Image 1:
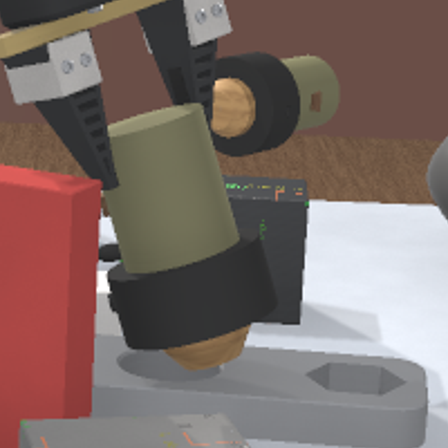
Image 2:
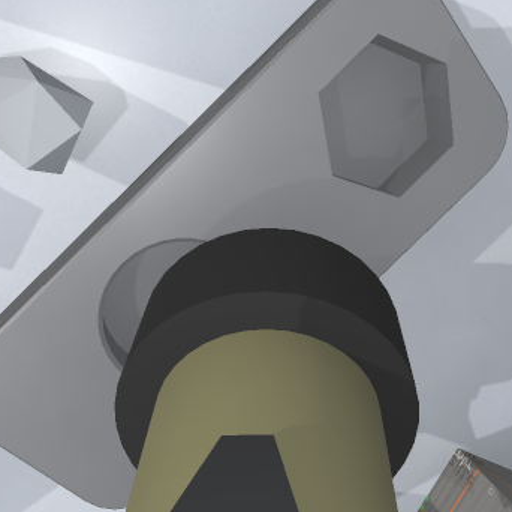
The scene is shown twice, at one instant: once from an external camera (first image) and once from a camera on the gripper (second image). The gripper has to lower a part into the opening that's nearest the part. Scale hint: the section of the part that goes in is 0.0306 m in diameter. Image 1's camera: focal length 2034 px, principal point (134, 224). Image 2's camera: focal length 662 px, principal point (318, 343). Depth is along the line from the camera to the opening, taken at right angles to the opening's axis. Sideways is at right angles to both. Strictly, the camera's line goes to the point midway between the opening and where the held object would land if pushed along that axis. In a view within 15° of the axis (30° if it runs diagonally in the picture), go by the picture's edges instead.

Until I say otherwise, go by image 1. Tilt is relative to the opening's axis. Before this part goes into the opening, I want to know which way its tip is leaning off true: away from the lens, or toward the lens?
Toward the lens
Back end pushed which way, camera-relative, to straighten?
Toward the camera.
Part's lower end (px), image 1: (212, 359)
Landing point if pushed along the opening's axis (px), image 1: (211, 377)
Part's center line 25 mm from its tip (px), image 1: (192, 288)
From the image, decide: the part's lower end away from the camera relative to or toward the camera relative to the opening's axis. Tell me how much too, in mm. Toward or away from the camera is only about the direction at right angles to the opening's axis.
Toward, 12.3 mm
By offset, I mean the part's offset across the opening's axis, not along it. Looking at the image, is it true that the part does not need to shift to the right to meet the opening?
Yes
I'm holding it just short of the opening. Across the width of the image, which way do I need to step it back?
To the left.
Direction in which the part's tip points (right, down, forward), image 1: [0.28, 0.95, 0.17]
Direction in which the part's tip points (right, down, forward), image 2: [-0.03, -0.55, 0.84]
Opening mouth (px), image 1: (170, 363)
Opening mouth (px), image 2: (185, 319)
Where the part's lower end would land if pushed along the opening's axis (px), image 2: (266, 306)
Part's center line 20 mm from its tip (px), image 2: (271, 367)
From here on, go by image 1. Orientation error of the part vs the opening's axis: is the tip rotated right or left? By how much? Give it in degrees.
Right, 19 degrees
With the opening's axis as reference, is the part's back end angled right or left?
Left
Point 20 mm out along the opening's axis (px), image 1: (173, 307)
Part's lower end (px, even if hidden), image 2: (273, 315)
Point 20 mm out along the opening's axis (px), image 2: (198, 354)
